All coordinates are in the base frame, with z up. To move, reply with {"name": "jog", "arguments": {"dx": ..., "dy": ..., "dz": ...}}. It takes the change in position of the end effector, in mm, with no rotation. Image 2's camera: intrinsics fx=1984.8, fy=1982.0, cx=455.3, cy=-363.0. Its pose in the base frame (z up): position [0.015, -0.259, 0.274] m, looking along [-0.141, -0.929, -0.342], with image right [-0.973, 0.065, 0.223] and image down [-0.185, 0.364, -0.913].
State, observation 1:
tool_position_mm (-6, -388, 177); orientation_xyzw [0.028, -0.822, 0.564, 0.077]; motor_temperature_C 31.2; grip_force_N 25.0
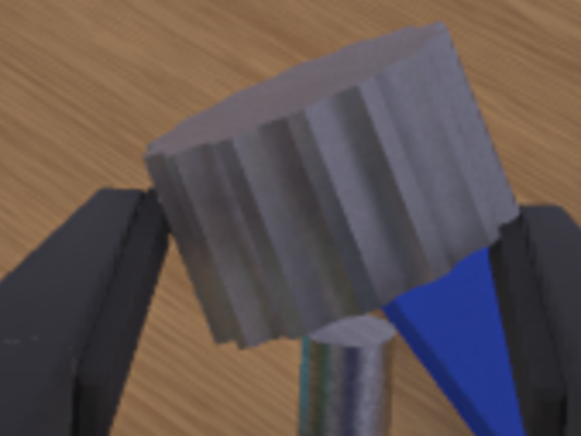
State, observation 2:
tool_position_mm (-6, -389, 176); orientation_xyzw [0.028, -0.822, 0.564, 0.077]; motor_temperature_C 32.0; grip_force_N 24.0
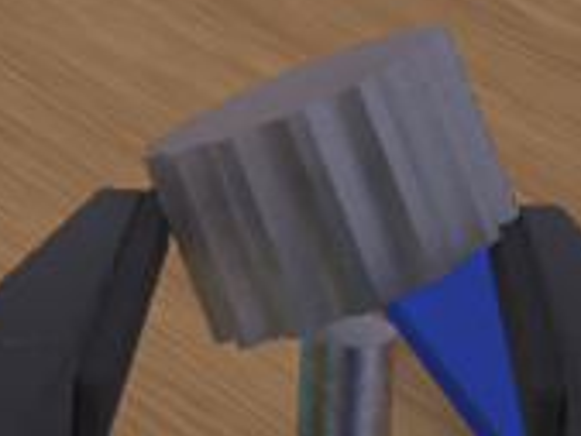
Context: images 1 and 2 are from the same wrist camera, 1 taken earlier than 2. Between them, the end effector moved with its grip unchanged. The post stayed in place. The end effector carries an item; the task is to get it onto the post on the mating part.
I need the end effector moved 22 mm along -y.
{"name": "jog", "arguments": {"dx": 0, "dy": -22, "dz": 0}}
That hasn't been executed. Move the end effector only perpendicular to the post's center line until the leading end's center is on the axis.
{"name": "jog", "arguments": {"dx": 1, "dy": -2, "dz": -1}}
